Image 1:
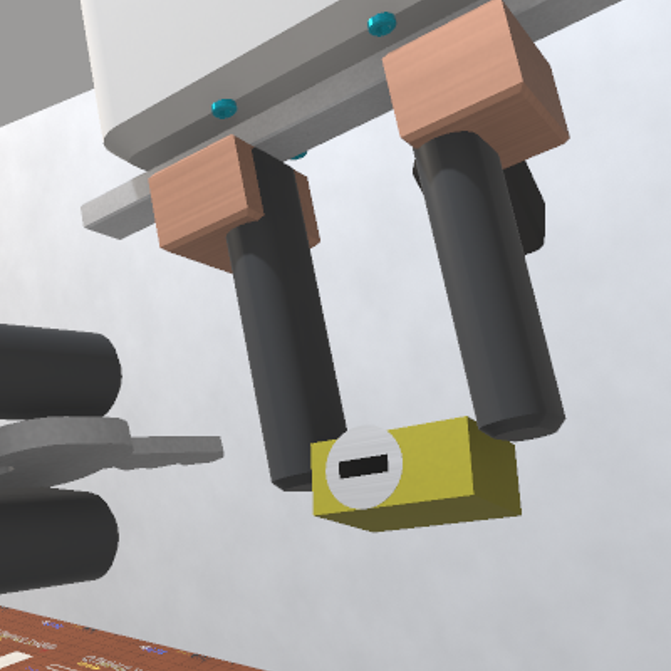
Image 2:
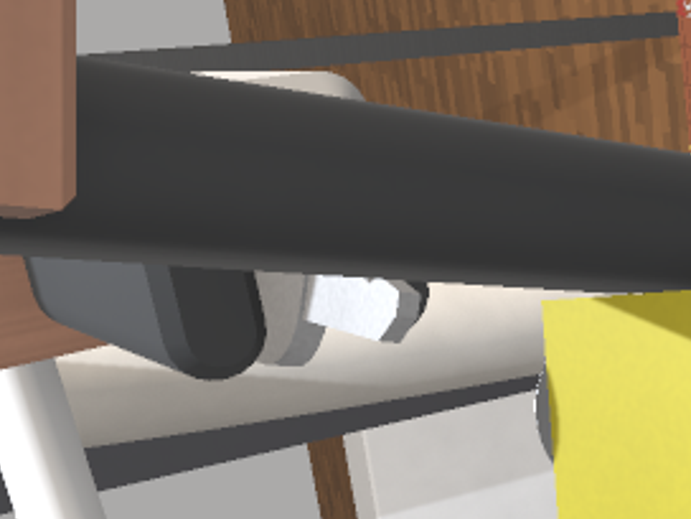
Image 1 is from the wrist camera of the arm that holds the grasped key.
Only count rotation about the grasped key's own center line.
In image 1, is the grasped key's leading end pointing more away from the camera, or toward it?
Away

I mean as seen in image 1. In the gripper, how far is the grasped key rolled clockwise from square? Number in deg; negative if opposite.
-20

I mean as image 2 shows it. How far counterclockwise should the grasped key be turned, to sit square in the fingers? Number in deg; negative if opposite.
20

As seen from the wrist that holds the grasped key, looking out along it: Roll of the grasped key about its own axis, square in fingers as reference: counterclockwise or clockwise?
Counterclockwise
